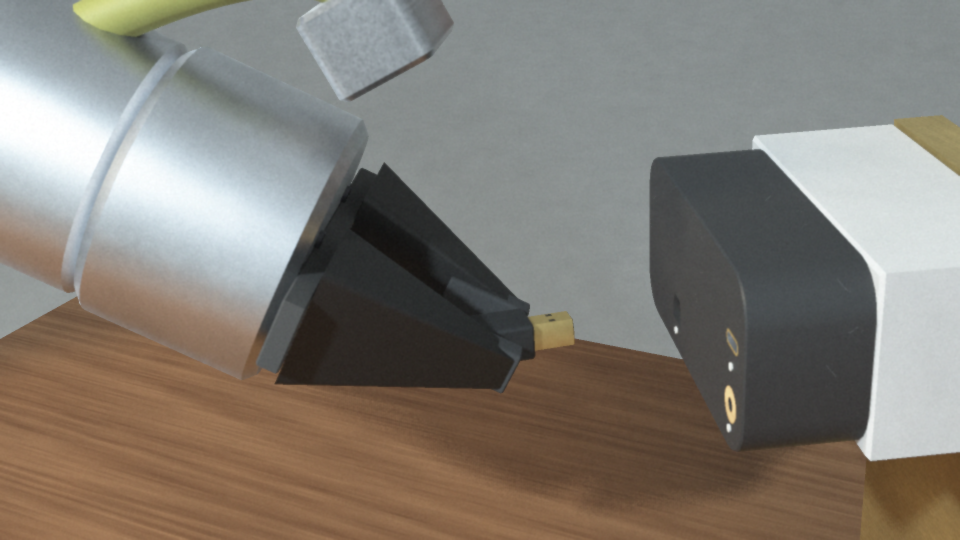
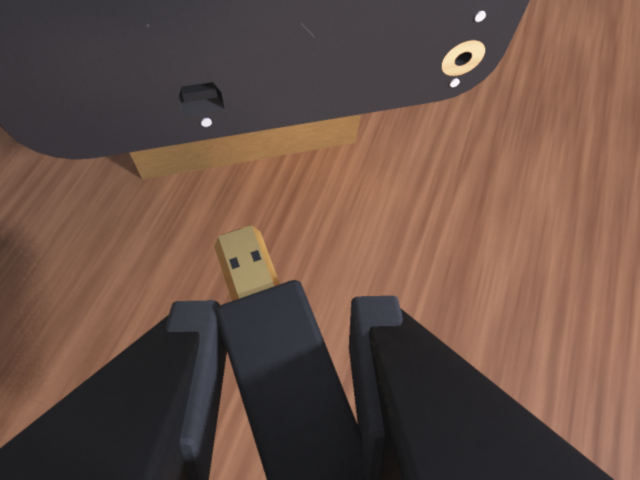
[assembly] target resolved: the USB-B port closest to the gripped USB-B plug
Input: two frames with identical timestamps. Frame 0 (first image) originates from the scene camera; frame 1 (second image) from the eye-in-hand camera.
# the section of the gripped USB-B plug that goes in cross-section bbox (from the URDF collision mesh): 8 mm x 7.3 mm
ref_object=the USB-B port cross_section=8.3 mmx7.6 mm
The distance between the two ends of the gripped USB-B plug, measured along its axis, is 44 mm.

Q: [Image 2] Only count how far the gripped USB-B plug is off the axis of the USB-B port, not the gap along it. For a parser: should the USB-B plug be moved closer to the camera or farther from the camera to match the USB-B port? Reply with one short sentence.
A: It should be moved closer to the camera.
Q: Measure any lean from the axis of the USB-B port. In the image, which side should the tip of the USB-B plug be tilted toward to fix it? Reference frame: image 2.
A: Right
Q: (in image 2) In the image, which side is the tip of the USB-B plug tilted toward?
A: Left
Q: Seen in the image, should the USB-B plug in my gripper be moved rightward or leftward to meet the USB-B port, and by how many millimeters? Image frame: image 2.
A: Leftward, 1.8 mm
